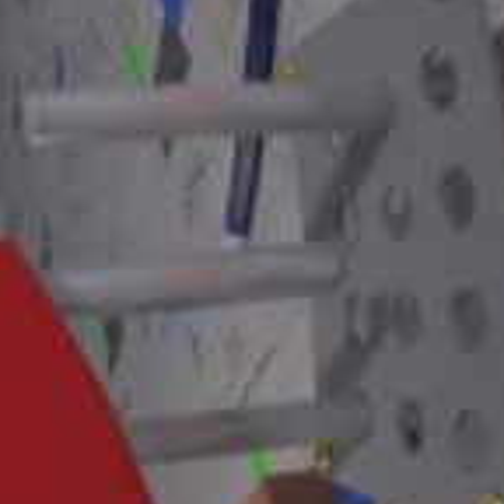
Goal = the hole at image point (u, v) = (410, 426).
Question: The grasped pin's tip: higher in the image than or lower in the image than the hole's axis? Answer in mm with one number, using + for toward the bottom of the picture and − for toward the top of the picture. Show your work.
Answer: Leading end at (344, 266), hole at (410, 426)
Gap along the axis ≈ 13.1 mm
Pushed straight in, it lands at (413, 261)
Its miss has a component of 164.6 px toward the top of the picture
Scale that way ≈ 6.34 px/mm
Offset = 164.6 / 6.34 = 26.0 mm
=> -26.0

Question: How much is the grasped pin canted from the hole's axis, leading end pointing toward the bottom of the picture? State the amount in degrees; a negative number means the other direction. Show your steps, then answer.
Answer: Leading end at (344, 266)
30 mm back along its center line: (160, 285)
If it were straight, that would be at (161, 280)
The difference has a component of 3.5 px toward the bottom of the picture
At about 7.0 px/mm, that's 3.5 / 7.0 = 0.5 mm
Its back end leans asin(0.5 / 30) = 1° that way, so its leading end points toward the top of the picture
=> -1

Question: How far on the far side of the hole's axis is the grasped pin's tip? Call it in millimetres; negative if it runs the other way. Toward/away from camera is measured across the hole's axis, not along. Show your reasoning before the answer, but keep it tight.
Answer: Leading end at (344, 266), hole at (410, 426)
Gap along the axis ≈ 13.1 mm
Pushed straight in, it lands at (413, 261)
Its miss has a component of 19.2 px nearer to the camera
Scale that way ≈ 3.24 px/mm
Offset = 19.2 / 3.24 = 5.9 mm
=> -5.9

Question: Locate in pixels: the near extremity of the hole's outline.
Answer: (425, 427)
